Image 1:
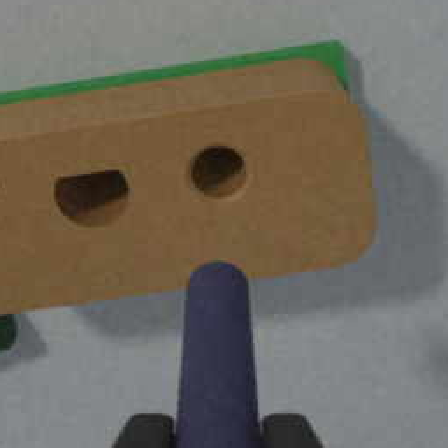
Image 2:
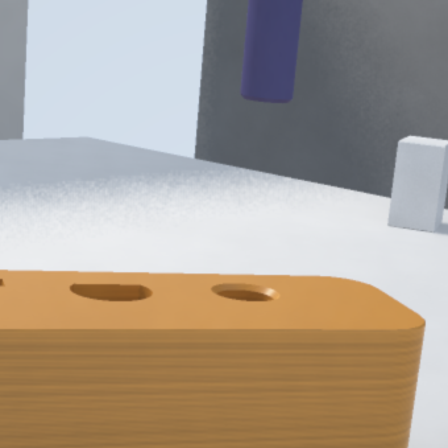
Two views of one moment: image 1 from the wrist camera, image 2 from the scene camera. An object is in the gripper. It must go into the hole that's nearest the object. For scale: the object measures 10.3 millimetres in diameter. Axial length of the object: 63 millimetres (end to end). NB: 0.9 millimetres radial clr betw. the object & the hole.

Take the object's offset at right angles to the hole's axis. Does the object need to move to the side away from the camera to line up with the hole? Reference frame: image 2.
Yes
